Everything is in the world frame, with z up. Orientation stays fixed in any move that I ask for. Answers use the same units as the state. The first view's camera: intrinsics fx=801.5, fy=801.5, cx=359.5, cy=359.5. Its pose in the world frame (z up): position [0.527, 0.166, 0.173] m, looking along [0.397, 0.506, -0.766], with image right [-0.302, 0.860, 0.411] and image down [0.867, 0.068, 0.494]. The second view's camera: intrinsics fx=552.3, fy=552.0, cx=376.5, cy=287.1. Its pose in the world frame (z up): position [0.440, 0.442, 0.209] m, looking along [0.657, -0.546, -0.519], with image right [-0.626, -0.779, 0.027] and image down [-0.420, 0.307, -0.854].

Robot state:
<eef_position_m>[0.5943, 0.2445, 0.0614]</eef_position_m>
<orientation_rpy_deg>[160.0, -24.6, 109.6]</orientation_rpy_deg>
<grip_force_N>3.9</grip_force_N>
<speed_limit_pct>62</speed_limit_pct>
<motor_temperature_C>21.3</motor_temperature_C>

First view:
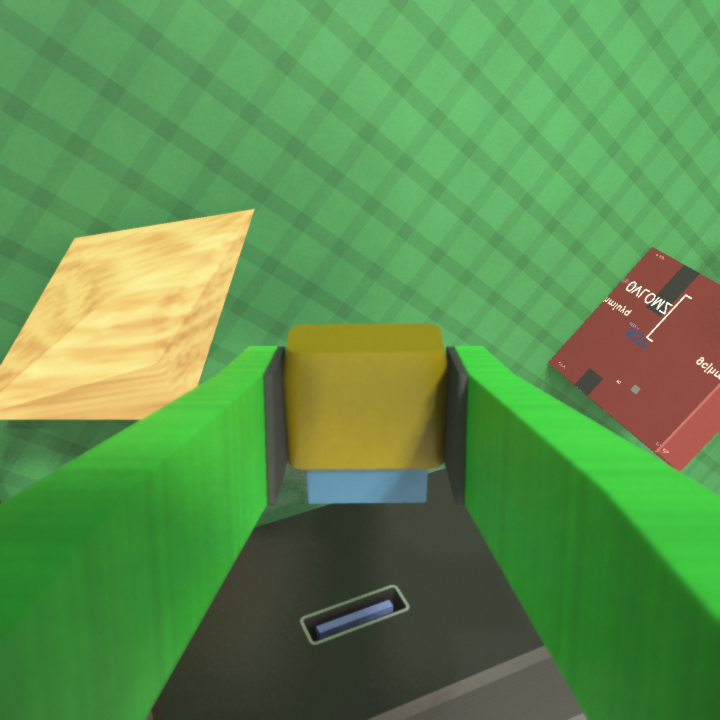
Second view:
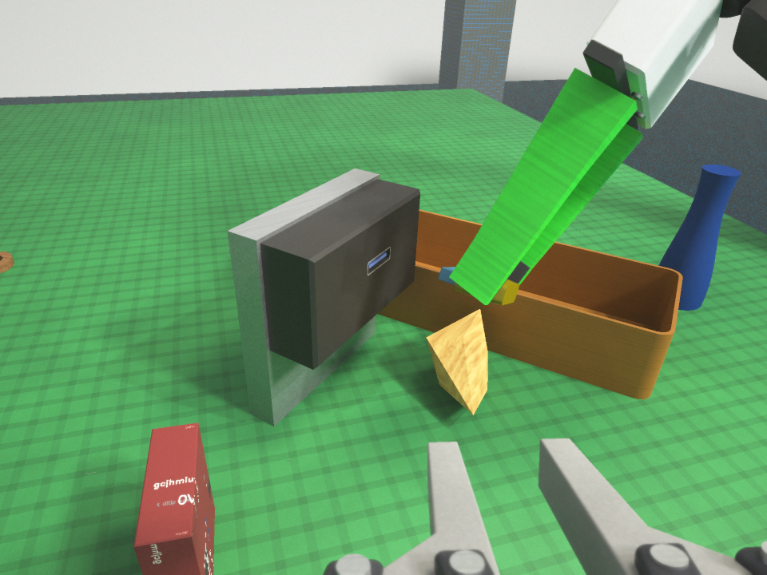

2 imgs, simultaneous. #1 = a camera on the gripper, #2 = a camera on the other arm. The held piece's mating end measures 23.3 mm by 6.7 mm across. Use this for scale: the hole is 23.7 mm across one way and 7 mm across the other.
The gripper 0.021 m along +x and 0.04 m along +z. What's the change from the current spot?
[0.0210, 0.0000, 0.0400]
